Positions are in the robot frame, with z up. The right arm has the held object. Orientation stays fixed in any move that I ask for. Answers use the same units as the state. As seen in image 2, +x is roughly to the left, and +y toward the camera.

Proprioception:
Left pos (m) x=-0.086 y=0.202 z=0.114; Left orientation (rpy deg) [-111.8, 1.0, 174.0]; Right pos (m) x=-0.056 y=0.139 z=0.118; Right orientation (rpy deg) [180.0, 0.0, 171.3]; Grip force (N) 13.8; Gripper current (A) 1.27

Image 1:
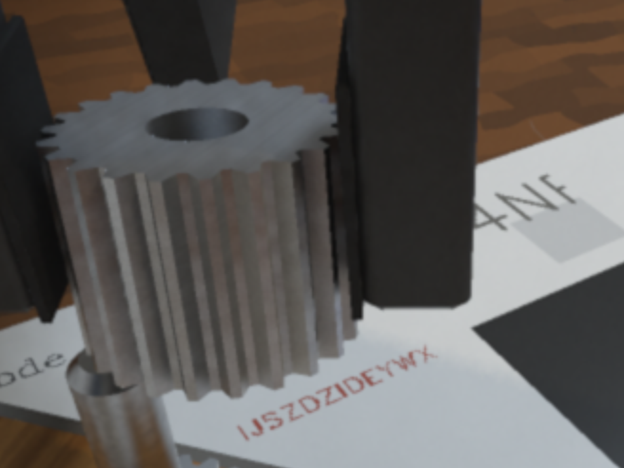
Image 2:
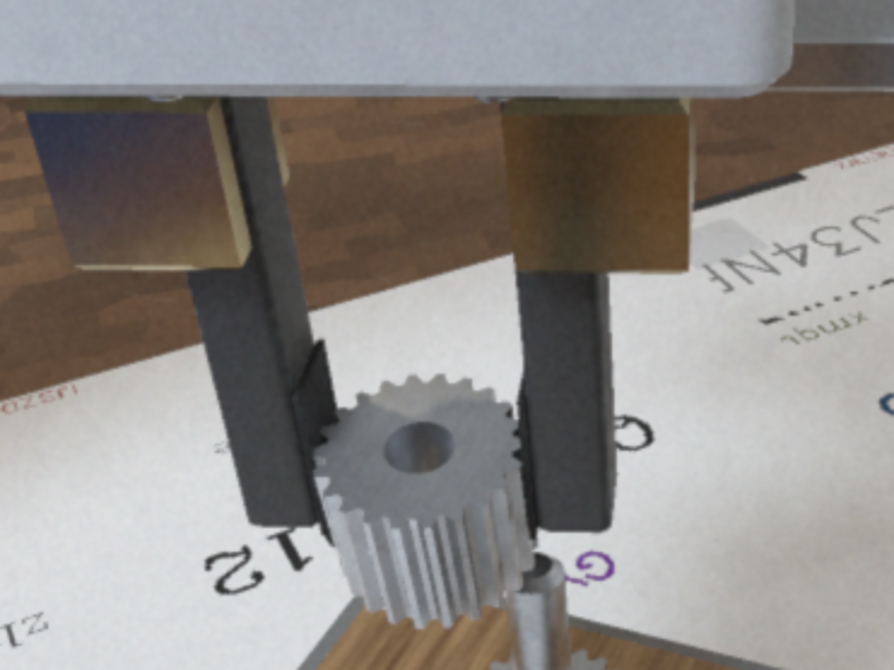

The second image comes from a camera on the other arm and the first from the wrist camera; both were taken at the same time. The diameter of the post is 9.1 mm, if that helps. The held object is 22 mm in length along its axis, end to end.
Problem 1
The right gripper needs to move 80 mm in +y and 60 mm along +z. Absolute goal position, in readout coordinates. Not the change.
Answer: x=-0.056 y=0.219 z=0.178
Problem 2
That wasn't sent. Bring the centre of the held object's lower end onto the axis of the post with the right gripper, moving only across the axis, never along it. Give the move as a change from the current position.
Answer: x=-0.013 y=0.001 z=0.000
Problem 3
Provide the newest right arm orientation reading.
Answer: [180.0, 0.0, 171.3]
